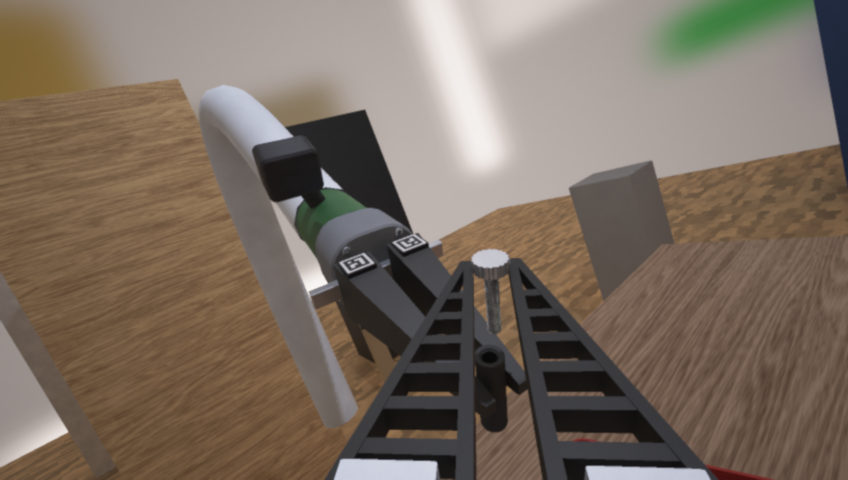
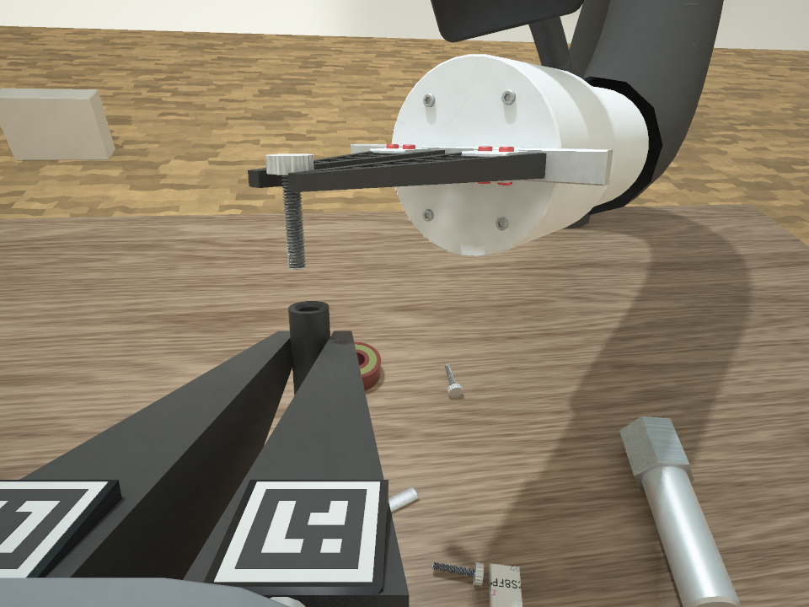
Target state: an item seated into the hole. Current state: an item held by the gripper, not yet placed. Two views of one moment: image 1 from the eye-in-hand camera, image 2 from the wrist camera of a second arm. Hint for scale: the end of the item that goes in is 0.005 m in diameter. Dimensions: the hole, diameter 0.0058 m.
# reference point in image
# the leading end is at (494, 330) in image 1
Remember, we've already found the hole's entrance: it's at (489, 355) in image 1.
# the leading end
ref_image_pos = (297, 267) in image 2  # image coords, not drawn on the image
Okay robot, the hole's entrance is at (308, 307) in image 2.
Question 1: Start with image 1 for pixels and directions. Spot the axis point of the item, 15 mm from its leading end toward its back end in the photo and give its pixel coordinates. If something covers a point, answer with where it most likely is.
(492, 295)

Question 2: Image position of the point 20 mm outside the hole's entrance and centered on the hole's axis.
(486, 312)

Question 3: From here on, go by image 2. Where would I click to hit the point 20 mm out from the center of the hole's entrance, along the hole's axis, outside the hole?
(304, 235)

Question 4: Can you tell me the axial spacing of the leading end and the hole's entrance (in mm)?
11.1

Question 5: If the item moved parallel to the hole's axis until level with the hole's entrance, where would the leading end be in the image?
(299, 306)

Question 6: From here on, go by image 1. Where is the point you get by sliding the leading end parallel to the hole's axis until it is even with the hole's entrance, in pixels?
(495, 353)

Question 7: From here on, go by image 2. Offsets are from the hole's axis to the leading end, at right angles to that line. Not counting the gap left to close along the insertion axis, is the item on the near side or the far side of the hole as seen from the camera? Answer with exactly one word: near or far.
far

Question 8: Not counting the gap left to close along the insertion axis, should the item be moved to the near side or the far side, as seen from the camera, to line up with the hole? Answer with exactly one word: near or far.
near

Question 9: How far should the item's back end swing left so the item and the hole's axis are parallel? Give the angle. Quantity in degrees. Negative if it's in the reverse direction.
0

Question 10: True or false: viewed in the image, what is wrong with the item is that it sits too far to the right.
False

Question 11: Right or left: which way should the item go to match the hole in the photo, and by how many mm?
Right, 2.4 mm
